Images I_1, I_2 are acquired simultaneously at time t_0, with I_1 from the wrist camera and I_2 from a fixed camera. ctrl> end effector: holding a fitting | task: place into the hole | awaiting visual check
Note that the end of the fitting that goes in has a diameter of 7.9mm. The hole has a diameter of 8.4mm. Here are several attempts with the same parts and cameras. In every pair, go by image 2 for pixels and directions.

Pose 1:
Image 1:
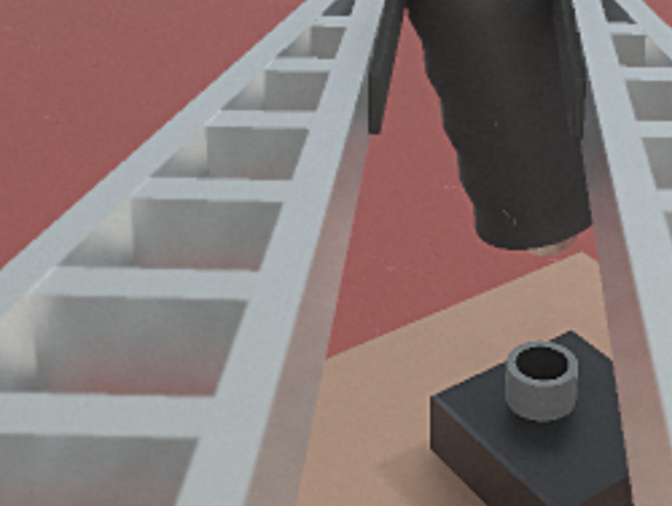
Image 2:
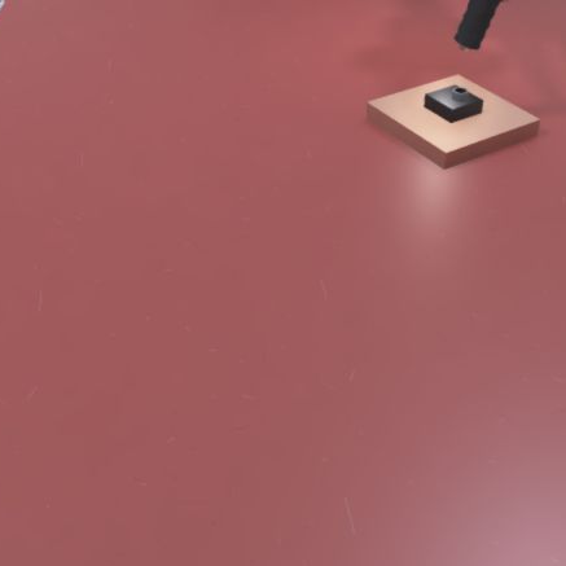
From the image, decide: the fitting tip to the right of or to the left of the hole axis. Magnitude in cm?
left, 0.09 cm
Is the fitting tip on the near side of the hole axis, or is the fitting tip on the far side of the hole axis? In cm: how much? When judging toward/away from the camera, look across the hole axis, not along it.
far side, 0.85 cm
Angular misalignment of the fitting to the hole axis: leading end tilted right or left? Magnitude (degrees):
left, 17 deg

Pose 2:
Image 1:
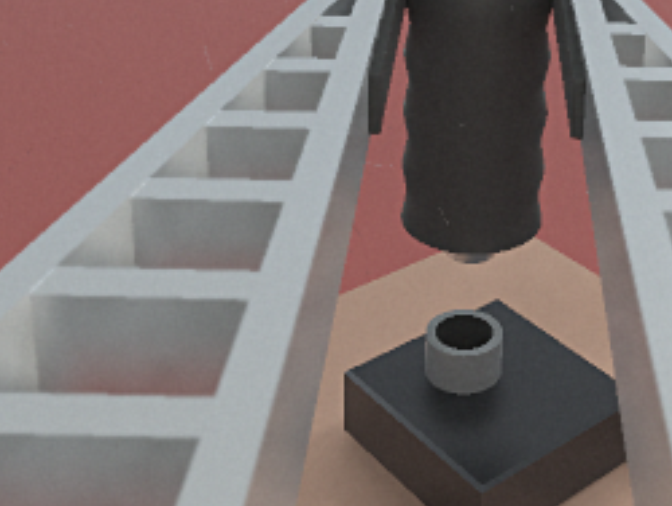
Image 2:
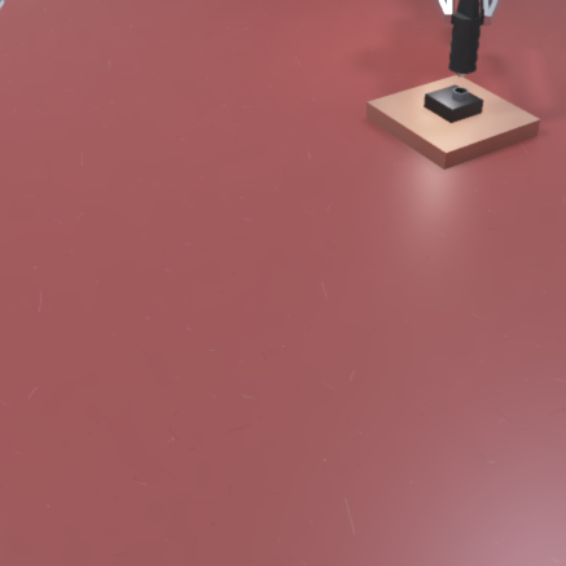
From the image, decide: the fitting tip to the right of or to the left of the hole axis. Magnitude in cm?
left, 0.05 cm
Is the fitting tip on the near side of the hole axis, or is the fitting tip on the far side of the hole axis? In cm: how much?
near side, 0.18 cm
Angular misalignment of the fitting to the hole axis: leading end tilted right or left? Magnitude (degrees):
0 deg

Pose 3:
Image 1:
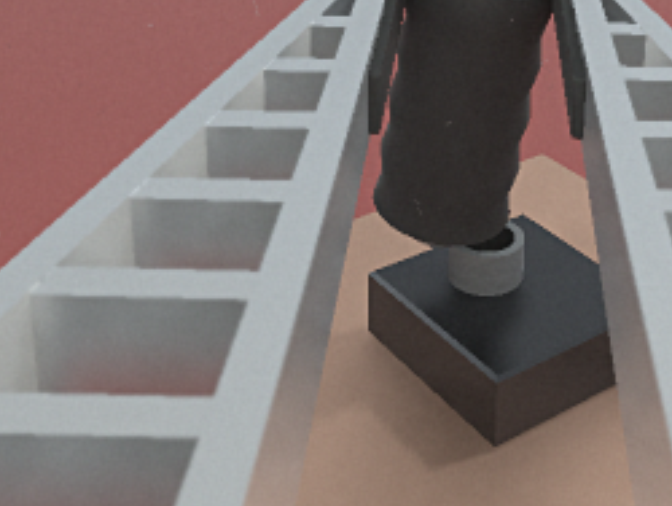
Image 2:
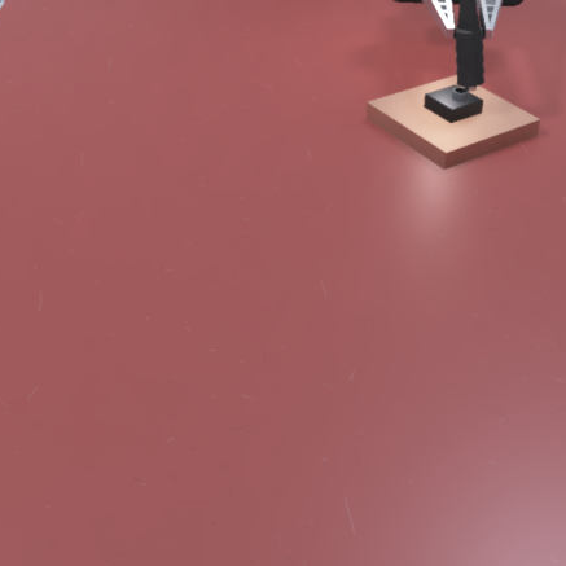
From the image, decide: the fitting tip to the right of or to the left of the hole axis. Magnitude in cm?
right, 0.72 cm
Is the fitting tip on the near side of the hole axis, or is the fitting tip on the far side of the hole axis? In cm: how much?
far side, 0.12 cm
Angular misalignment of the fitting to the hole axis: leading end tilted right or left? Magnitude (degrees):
right, 9 deg

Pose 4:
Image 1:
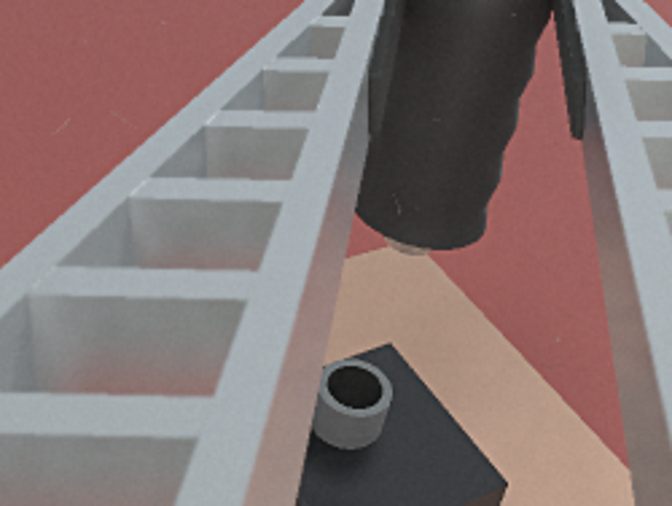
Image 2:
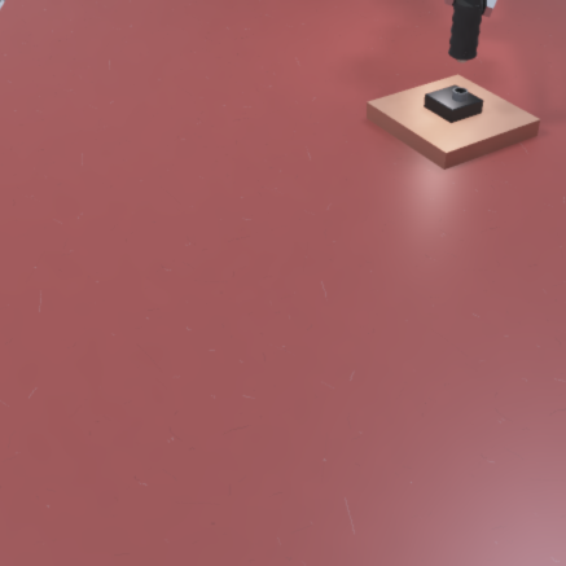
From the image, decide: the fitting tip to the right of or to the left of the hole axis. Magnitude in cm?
left, 0.15 cm
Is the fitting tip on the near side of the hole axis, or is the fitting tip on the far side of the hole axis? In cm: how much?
near side, 0.43 cm
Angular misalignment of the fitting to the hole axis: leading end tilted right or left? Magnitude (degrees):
left, 1 deg

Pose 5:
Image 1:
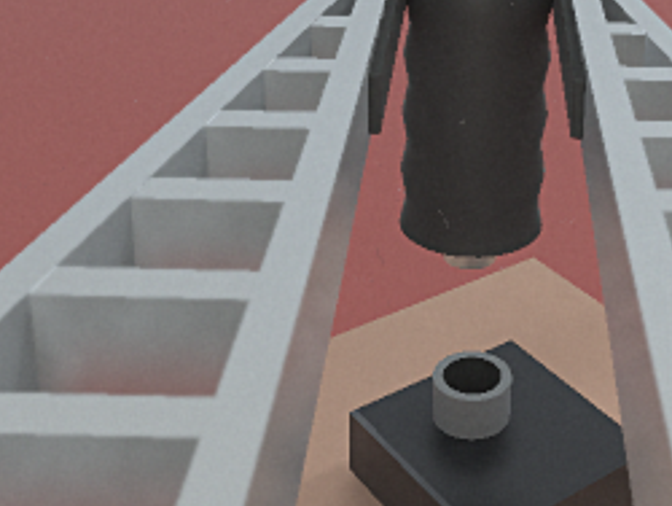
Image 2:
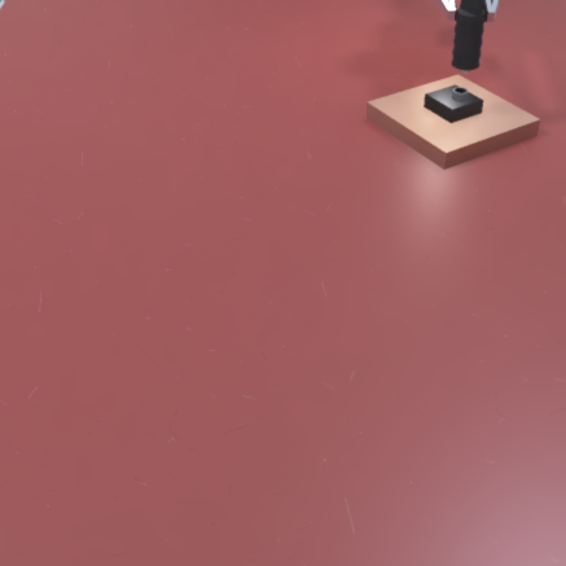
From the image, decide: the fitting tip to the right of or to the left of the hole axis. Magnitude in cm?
right, 0.13 cm
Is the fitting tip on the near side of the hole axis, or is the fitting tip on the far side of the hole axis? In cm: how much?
near side, 0.40 cm
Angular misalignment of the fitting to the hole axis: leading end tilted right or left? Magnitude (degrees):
0 deg

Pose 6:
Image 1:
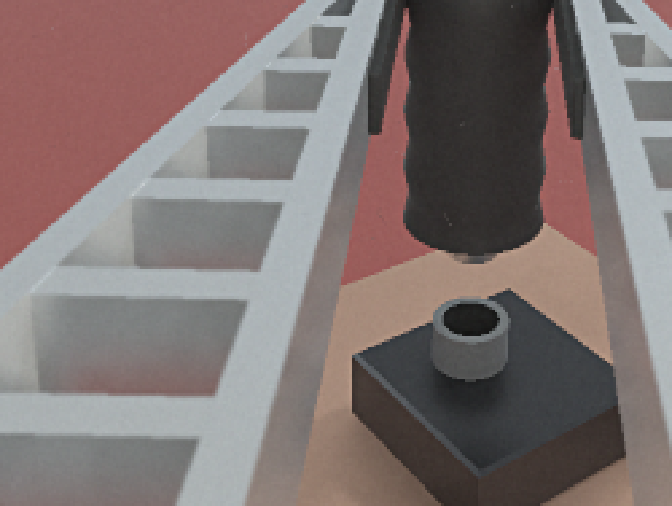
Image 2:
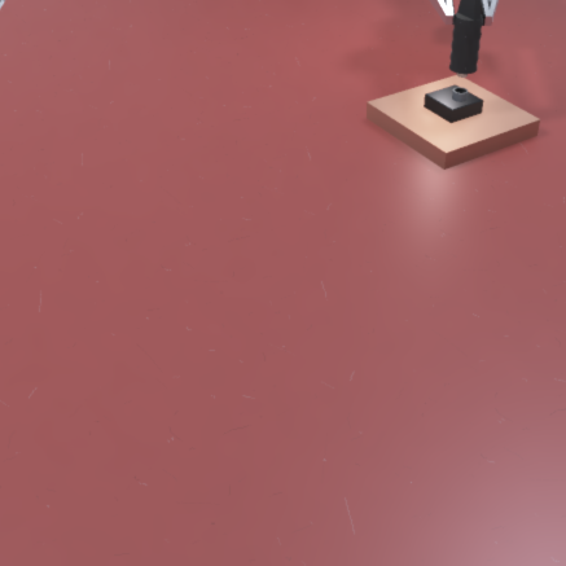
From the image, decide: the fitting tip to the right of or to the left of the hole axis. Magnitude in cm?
0.00 cm
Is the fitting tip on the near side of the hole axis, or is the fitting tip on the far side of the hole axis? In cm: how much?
0.00 cm
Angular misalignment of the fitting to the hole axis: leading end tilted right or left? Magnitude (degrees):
0 deg
